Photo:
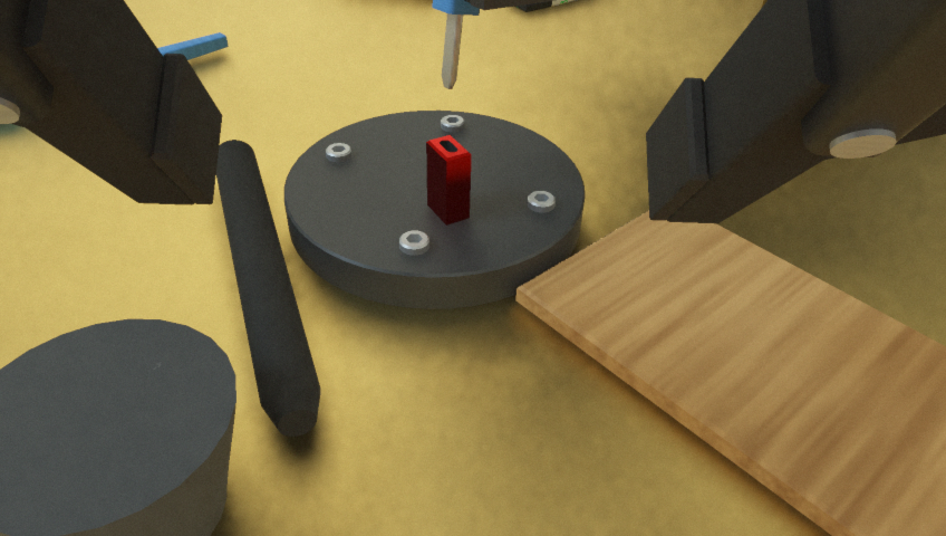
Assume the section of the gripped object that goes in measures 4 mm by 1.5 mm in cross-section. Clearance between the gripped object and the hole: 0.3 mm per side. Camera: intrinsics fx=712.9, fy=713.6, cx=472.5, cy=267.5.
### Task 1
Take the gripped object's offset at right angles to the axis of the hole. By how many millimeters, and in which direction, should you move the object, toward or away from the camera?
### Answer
7.6 mm toward the camera
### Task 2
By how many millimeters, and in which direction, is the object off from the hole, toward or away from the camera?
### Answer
7.6 mm away from the camera
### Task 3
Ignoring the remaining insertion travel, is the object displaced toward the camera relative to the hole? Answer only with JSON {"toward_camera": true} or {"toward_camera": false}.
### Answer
{"toward_camera": false}
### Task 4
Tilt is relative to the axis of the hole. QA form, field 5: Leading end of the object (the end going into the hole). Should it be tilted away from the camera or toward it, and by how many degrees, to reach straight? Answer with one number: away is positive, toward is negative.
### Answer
13°
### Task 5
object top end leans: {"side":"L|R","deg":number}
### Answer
{"side":"R","deg":5}
